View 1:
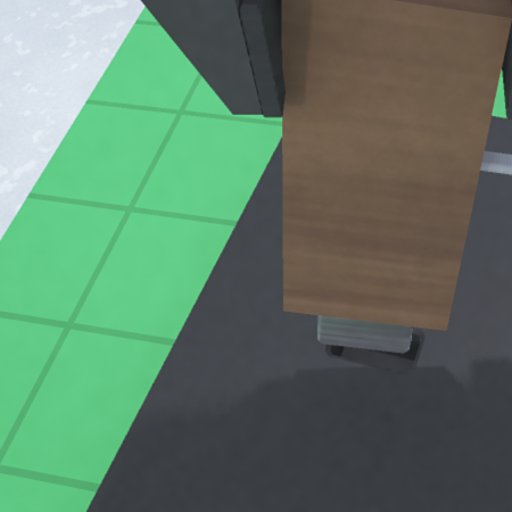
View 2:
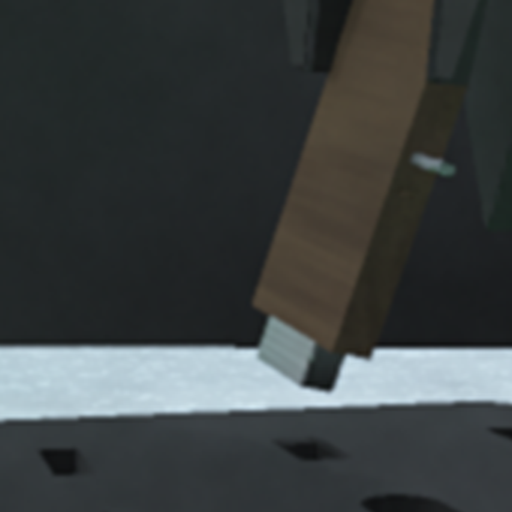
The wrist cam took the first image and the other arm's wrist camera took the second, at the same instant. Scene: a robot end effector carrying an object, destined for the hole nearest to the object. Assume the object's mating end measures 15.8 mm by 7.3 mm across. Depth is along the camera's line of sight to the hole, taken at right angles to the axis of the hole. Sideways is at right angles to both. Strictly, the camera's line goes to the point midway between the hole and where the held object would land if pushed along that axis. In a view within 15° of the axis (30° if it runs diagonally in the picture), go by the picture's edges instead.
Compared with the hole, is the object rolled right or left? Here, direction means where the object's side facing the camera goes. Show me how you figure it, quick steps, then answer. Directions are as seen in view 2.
Across its bottom, its midline runs from (277, 372) to (309, 378)
Matched to the hole, that would run from (275, 371) to (311, 380)
So it's rolled about 13° right
So: Right
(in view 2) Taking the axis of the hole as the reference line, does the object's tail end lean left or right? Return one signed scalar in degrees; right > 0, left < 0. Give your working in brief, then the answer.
Bottom at (293, 375)
50 mm back along its center line: (390, 92)
If it were straight, that would be at (301, 77)
The difference has a component of 89.8 px right
At about 6.06 px/mm, that's 89.8 / 6.06 = 14.8 mm
Its tail end leans asin(14.8 / 50) = 17° that way, so its bottom points left
So: 17
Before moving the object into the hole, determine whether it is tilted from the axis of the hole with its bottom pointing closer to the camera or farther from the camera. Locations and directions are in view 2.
Farther
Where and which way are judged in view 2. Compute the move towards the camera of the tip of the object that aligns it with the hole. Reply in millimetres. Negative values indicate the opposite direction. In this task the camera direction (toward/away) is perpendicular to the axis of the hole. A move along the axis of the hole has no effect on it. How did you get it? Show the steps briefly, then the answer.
View 2: bottom at (293, 375), hole at (310, 448)
View 1: bottom at (365, 332), hole at (375, 343)
Let g be the gap along the axis, d the offset away from view 2's camera, and s the offset to the right in view 2
s ≈ -3.2 mm
In view 2 it looks 12.4 mm out along the axis: 0.98 g + 0.21 d = 12.4
In view 1 it looks 2.3 mm out along the axis: 0.45 g + 0.74 d + 0.49 s = 2.3
Solving: g = 13.3 mm, d = -2.8 mm
So: -2.8
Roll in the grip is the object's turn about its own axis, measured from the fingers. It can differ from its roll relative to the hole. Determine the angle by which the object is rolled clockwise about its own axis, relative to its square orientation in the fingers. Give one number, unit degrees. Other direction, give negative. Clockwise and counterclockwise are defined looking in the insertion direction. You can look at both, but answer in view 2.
5
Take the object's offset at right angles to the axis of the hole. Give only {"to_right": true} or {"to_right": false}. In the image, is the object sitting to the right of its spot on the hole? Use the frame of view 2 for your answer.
{"to_right": false}
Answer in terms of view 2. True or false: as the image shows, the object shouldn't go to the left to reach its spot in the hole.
True
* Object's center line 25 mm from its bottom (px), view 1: (376, 229)
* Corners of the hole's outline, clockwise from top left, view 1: (342, 315), (422, 334), (409, 371), (327, 351)
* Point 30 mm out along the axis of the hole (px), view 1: (347, 261)
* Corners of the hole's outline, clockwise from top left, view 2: (274, 440), (315, 438), (348, 457), (305, 459)
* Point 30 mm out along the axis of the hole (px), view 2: (314, 277)
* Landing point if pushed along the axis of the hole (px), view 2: (292, 451)
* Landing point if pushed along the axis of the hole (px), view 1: (376, 364)
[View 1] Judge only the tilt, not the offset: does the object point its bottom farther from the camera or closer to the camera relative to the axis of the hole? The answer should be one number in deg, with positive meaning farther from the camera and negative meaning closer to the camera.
-8
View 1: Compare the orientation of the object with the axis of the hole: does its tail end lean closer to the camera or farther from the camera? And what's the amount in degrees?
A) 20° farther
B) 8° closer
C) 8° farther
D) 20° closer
C
